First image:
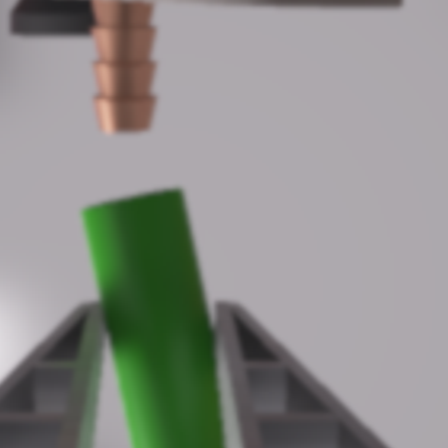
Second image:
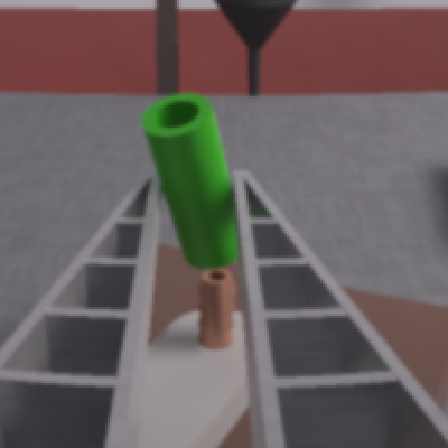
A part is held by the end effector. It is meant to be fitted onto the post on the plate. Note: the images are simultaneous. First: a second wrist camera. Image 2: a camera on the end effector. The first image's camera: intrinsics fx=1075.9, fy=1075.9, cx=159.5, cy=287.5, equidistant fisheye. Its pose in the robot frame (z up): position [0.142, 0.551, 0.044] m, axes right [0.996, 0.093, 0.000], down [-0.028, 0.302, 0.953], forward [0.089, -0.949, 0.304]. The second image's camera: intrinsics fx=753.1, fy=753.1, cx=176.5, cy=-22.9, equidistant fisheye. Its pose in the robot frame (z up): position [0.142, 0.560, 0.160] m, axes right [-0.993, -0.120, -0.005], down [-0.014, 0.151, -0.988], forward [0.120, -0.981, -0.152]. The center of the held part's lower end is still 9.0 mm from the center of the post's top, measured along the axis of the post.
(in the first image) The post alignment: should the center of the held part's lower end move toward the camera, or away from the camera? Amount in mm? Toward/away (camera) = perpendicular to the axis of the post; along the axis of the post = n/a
Away, 2.6 mm
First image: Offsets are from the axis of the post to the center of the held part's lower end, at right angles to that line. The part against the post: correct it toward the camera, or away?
away
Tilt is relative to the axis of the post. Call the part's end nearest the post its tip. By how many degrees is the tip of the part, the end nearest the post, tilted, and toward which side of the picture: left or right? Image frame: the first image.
12° to the left
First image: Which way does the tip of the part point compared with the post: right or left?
Left
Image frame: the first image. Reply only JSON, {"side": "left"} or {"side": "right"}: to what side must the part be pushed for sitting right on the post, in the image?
{"side": "left"}
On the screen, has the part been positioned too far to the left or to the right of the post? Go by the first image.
It has been positioned too far to the right.
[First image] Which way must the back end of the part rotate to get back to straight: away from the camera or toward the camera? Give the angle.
Away from the camera, 16°
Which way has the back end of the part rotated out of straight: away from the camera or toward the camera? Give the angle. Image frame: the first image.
Toward the camera, 16°
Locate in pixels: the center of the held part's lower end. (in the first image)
x=131, y=198
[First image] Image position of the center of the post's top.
x=125, y=128
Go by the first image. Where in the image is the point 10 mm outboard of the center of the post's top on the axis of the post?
x=125, y=201
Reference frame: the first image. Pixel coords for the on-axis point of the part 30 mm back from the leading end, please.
x=178, y=415
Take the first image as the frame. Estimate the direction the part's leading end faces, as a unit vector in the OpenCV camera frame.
[-0.21, -0.98, -0.04]
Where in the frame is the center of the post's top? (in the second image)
x=216, y=275
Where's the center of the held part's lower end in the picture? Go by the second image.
x=214, y=248
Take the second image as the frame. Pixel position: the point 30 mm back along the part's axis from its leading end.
x=184, y=144
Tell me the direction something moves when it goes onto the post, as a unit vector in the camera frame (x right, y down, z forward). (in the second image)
[0.00, 0.99, 0.15]
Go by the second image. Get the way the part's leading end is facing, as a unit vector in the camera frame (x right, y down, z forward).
[0.22, 0.89, 0.40]
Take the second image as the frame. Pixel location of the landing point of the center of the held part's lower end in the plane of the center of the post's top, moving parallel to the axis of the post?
x=213, y=281
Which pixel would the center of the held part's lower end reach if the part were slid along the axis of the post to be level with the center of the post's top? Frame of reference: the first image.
x=131, y=132
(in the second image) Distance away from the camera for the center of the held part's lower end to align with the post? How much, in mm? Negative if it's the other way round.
2.6
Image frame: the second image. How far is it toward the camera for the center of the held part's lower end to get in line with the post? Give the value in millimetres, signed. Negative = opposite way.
-2.6
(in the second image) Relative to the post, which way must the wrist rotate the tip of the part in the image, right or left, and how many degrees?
Left, 12 degrees
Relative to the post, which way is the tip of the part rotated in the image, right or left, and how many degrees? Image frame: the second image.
Right, 12 degrees
